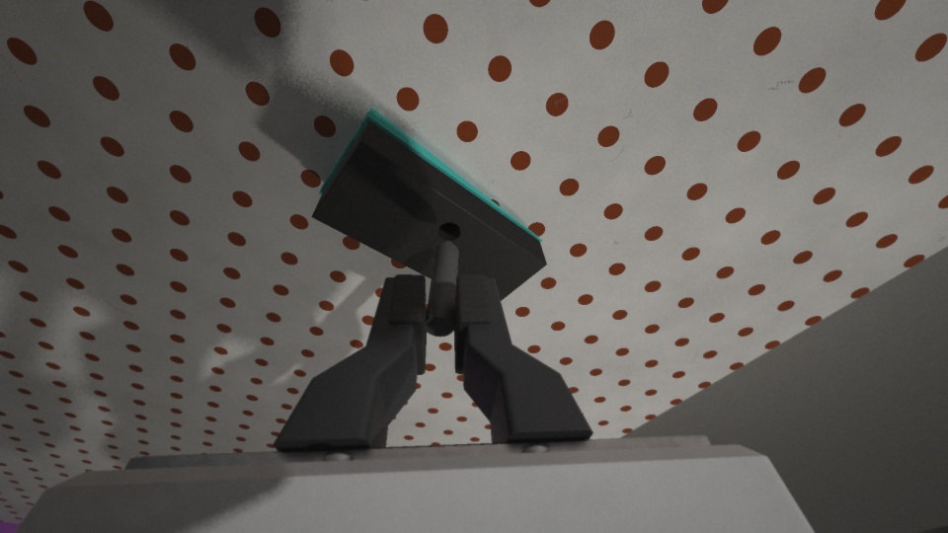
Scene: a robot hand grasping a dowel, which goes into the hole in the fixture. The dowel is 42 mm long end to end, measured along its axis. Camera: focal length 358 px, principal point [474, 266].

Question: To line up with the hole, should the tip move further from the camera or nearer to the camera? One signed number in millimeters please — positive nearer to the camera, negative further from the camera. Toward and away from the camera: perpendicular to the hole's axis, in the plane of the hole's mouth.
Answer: 0
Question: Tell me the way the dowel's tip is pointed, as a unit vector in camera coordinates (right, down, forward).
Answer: [0.00, -0.63, 0.78]
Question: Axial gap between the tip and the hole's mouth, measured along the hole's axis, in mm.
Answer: 7 mm
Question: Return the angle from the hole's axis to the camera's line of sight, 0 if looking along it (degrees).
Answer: 37
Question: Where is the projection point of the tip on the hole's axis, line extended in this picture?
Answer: [449, 243]
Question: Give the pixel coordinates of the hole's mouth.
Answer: [449, 231]
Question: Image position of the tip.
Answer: [447, 244]
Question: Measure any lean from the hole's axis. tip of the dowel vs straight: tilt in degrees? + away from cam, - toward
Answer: +4°
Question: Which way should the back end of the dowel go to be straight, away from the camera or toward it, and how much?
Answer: Away from the camera, 4 degrees.
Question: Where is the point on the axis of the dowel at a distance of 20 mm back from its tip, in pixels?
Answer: [444, 277]
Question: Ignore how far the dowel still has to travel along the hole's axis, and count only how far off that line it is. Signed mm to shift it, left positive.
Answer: -1 mm
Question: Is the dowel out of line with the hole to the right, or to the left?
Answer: left
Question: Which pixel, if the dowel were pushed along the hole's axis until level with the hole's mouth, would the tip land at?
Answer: [447, 232]
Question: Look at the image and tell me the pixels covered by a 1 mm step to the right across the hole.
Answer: 2.5
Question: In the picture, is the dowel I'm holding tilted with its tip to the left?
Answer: No
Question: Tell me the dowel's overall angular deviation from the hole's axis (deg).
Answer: 5
